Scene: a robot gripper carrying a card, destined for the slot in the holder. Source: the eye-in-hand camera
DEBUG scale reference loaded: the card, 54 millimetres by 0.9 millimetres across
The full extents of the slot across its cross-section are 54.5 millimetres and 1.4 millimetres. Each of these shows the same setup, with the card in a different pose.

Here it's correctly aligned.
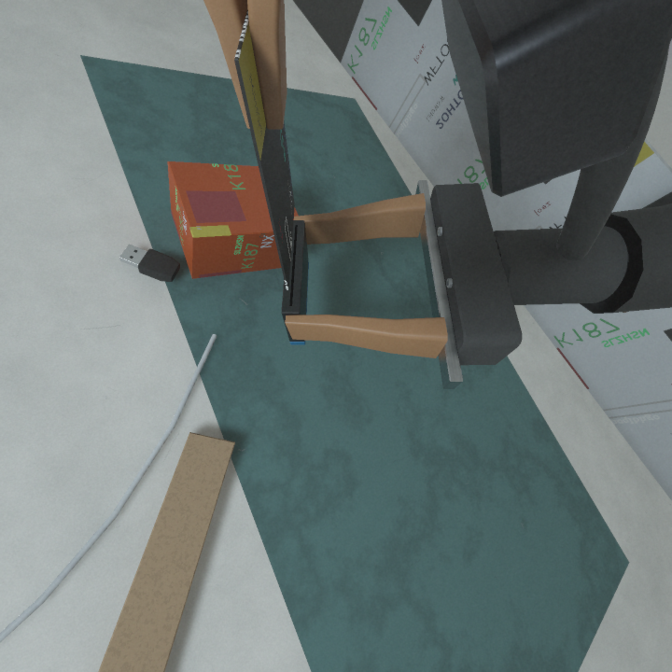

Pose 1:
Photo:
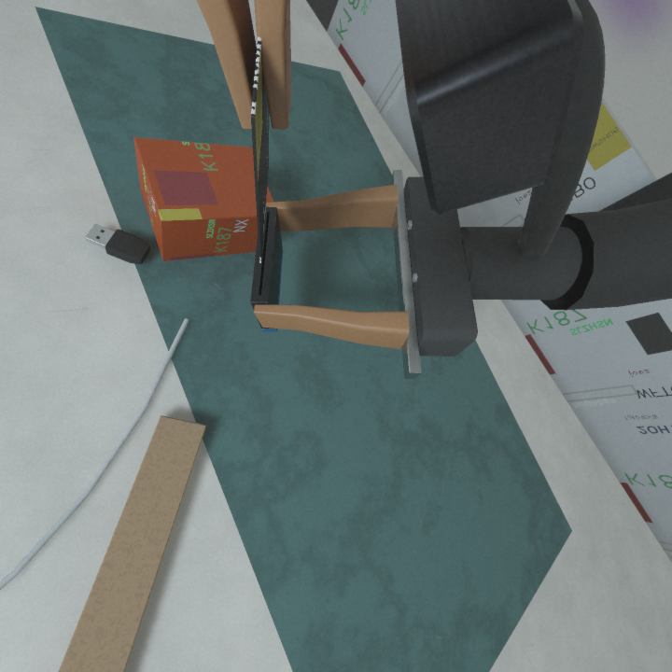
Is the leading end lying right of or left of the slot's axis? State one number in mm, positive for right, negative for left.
4.1
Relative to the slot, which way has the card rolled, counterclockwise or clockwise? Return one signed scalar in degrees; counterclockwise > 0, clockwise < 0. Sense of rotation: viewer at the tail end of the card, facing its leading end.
0
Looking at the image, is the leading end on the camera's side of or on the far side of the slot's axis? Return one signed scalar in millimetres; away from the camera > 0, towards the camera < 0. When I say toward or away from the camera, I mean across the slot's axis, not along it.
11.1
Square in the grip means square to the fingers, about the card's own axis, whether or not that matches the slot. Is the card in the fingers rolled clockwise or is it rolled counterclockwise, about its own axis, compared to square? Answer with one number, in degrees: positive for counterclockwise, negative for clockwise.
-2

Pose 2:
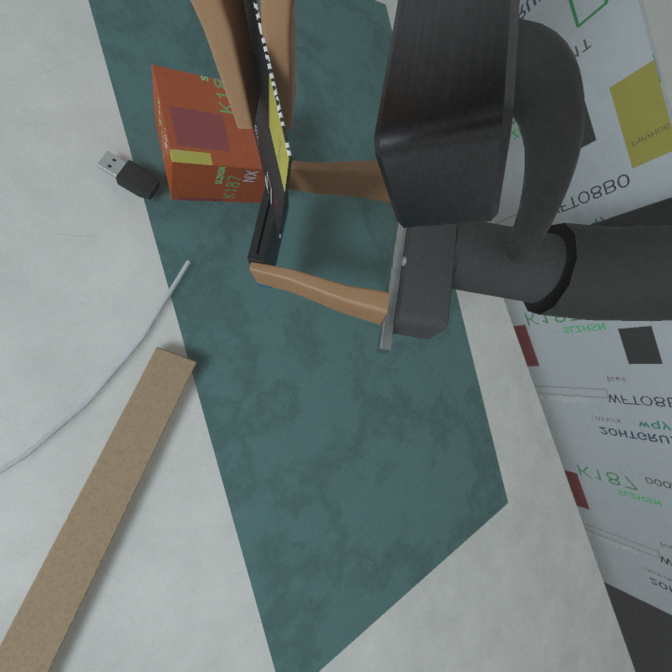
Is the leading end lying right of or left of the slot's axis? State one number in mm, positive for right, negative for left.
2.0
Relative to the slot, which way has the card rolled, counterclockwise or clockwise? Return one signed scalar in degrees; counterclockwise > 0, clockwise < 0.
25
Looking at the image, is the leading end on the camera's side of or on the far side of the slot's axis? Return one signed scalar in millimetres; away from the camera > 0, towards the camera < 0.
3.0
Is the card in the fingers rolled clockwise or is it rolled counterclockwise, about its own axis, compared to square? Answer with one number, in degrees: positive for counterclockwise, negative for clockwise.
13

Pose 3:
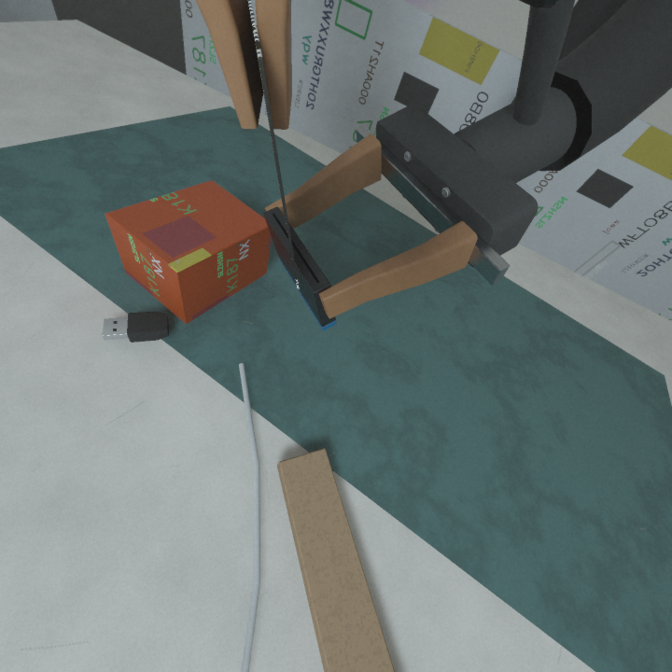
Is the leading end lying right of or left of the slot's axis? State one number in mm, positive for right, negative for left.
-1.8
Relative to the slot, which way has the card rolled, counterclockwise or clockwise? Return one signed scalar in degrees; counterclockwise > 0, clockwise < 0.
-18
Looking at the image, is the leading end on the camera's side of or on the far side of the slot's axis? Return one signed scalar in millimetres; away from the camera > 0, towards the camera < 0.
-2.0
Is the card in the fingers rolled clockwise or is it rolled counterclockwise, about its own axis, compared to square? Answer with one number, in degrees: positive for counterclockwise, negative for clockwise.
11
